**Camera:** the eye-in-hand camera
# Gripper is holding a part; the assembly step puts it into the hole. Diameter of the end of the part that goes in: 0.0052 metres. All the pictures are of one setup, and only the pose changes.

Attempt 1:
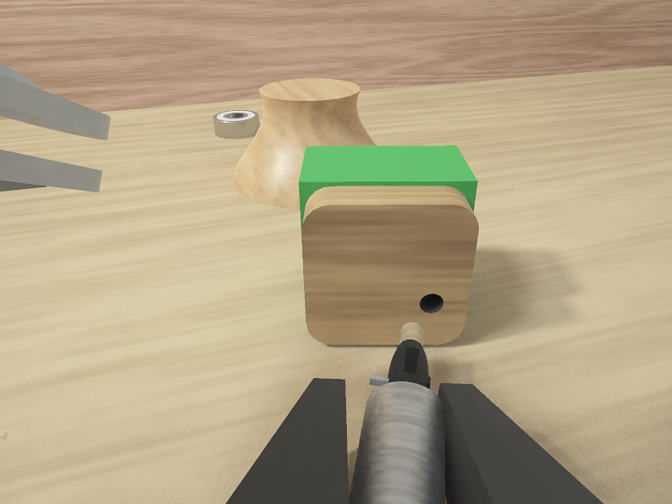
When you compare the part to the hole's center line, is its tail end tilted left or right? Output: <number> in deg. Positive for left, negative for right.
10
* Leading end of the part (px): (412, 330)
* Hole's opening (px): (431, 303)
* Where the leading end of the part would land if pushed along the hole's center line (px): (407, 304)
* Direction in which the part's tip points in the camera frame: [0.18, -0.51, 0.84]

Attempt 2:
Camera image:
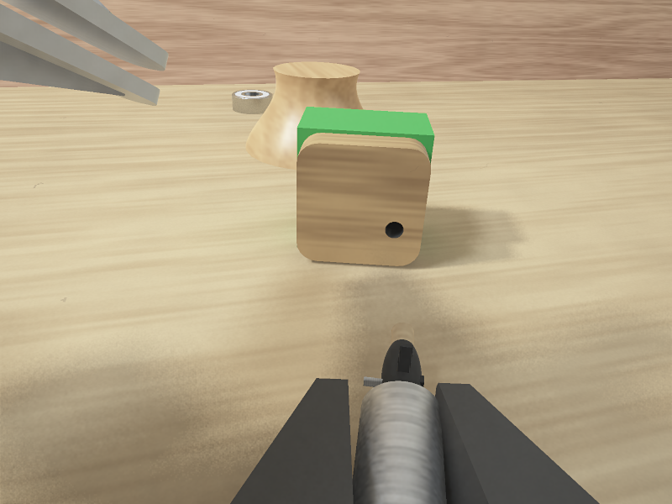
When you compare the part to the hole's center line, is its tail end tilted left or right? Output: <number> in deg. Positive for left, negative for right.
4
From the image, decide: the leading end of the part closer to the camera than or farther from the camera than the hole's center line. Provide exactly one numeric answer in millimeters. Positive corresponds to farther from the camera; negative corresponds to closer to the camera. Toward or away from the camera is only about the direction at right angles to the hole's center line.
0.2
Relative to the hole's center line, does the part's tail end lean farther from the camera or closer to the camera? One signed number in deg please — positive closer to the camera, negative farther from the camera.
1
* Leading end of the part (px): (402, 330)
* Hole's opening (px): (394, 230)
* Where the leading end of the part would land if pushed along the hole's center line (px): (394, 230)
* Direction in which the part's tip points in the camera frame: [0.12, -0.50, 0.86]

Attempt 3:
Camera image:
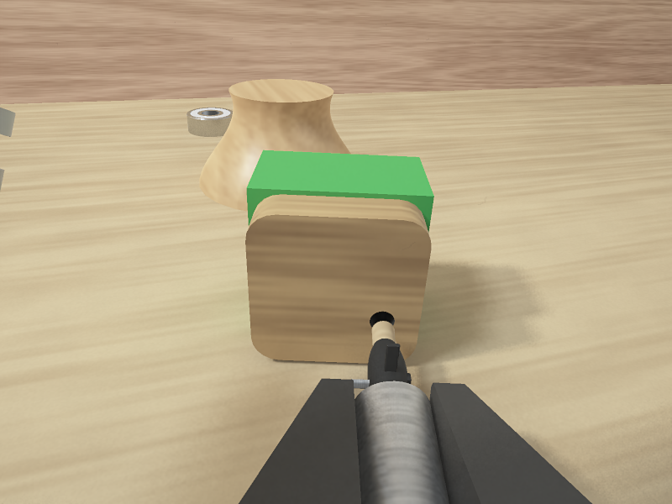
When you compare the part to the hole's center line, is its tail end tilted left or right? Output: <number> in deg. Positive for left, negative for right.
0
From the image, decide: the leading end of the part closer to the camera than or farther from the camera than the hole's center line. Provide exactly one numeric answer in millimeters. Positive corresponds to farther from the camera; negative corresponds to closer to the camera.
0.0
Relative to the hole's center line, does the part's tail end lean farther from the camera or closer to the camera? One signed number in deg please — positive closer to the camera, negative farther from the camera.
0
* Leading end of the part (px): (382, 329)
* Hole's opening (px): (382, 321)
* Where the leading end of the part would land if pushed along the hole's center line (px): (382, 321)
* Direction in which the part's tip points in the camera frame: [0.01, -0.51, 0.86]

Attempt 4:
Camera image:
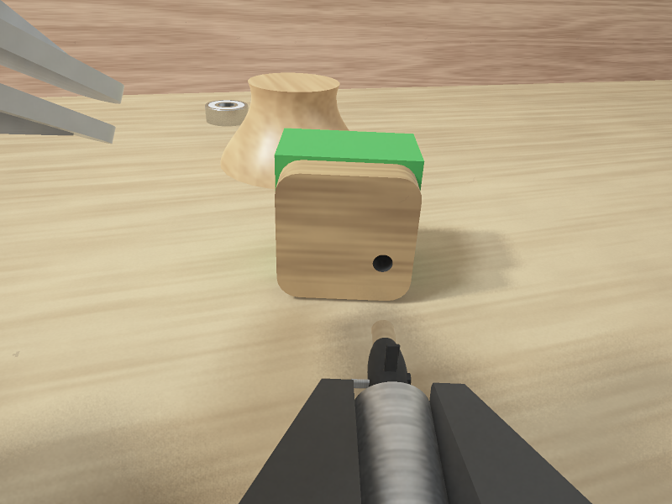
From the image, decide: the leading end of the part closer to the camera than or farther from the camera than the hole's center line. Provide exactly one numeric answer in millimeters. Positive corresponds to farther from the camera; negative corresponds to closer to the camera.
-3.7
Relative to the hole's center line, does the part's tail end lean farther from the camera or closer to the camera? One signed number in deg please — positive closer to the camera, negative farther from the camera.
-1
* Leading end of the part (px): (382, 328)
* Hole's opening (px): (382, 263)
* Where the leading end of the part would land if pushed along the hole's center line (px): (375, 253)
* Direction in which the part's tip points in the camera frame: [0.01, -0.52, 0.85]
